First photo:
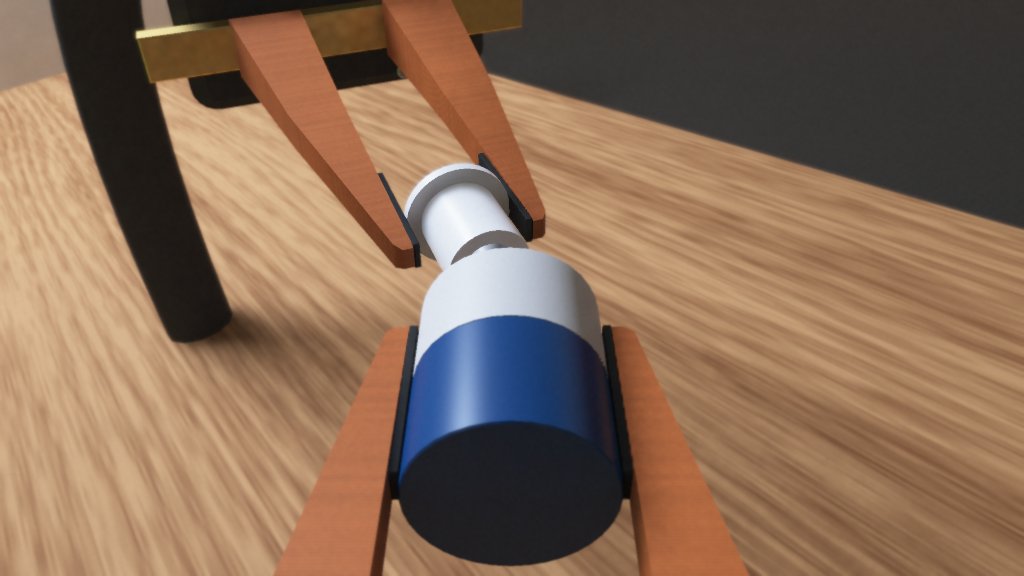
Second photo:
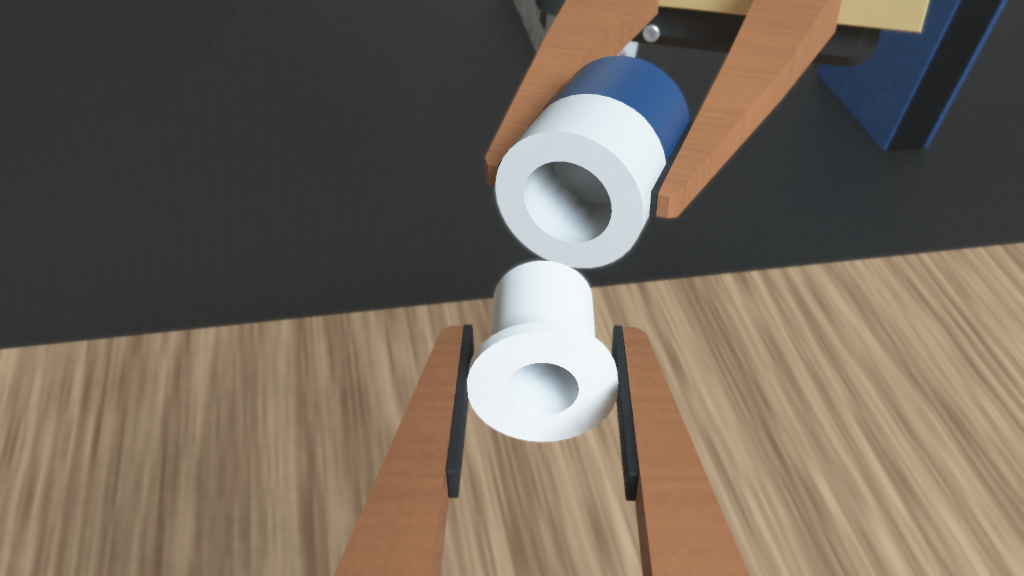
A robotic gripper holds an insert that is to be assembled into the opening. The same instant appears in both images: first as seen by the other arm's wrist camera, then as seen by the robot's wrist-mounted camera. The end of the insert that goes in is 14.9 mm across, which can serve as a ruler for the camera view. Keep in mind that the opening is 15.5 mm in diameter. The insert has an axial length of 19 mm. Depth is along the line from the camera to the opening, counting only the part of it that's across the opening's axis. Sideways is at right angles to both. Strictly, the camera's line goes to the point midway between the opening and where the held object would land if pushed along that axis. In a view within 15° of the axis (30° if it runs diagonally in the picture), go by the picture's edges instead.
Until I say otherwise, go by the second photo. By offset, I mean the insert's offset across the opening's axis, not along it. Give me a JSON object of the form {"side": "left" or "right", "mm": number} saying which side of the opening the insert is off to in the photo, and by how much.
{"side": "right", "mm": 5}
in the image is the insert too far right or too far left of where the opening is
too far right
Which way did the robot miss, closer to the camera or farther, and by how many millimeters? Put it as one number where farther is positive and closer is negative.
+3 mm
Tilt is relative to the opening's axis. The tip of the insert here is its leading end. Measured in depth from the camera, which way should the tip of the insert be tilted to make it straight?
Toward the camera
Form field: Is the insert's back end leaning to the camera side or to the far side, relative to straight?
The back end leans 10° to the camera side.
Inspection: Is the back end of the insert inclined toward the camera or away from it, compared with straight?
The back end is inclined 10° toward the camera.
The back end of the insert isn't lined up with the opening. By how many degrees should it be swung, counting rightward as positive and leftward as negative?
-18°
